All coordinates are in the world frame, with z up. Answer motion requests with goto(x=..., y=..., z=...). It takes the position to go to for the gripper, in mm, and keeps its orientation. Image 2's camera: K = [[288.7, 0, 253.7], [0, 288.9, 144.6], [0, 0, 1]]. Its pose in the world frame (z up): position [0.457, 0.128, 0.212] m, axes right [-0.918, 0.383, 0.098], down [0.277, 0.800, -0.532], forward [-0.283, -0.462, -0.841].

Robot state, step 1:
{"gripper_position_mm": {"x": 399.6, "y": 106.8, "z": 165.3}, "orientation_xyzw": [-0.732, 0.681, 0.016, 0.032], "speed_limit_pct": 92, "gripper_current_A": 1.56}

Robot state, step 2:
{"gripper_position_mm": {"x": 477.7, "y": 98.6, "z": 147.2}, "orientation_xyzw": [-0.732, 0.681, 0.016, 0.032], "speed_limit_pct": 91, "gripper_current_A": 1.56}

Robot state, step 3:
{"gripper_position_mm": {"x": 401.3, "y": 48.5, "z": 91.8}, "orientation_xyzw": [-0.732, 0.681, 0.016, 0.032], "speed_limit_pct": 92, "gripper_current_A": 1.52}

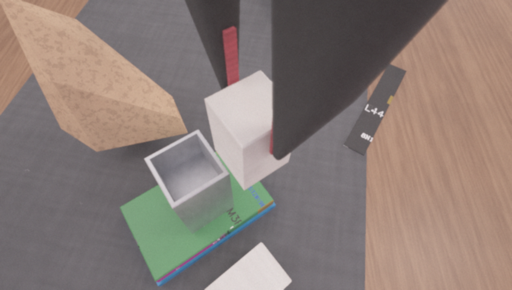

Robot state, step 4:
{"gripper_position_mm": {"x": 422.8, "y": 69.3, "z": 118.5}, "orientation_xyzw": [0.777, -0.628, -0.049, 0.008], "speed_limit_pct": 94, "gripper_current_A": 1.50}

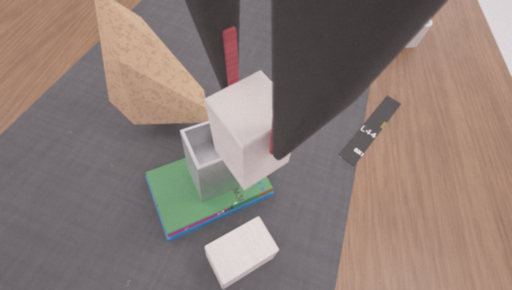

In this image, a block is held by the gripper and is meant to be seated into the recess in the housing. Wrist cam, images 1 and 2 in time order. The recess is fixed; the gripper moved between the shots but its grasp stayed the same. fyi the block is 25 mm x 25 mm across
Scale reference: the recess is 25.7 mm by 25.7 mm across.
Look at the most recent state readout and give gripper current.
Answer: 1.50 A

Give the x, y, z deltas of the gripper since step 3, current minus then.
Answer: {"x": 21.5, "y": 20.8, "z": 26.7}
